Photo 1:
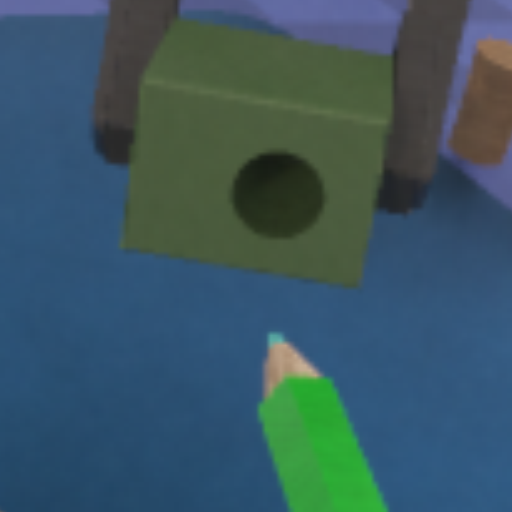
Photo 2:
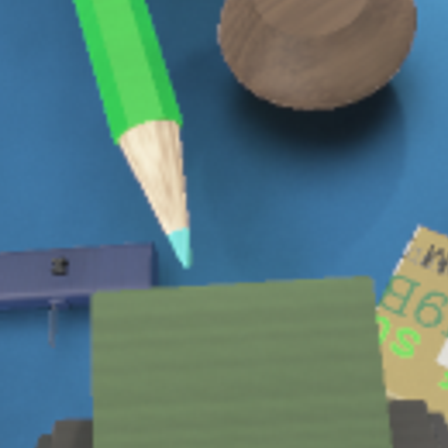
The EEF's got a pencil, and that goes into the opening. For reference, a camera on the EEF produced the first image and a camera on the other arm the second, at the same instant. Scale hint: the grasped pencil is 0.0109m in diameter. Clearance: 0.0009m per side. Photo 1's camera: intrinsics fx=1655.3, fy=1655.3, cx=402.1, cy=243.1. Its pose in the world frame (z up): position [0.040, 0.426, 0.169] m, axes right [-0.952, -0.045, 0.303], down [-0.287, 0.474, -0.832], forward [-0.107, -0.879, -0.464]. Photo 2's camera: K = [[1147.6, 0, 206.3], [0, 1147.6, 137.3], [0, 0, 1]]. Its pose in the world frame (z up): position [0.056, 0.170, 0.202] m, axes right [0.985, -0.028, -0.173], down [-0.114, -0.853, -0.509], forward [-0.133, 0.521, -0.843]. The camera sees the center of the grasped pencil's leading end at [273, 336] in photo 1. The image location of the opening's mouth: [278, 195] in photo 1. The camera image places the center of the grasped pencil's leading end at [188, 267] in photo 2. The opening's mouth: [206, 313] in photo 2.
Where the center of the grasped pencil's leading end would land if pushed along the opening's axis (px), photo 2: [191, 343]
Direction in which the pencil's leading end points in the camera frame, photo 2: [0.28, 0.88, -0.37]
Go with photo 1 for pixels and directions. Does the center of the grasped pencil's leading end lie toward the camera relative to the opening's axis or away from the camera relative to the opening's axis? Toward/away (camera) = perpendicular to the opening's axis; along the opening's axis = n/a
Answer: Away
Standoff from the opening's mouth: 11.3 mm
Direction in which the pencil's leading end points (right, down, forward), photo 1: [-0.23, -0.36, 0.90]
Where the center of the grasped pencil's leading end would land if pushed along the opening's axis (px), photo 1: [279, 302]
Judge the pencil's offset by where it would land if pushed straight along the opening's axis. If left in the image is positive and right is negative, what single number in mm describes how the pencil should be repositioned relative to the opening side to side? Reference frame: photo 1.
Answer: +3.1 mm
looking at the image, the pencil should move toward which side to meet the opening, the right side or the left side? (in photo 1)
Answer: the left side
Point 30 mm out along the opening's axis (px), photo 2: [195, 104]
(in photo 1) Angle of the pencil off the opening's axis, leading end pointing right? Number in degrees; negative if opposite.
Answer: -13
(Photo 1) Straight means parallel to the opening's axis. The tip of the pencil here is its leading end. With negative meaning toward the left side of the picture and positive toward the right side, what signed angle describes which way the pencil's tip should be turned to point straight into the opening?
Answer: +13°
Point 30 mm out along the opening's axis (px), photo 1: [259, 281]
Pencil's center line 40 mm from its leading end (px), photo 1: [330, 486]
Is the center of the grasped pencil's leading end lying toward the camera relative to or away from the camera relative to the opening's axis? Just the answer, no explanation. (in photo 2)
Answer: Away
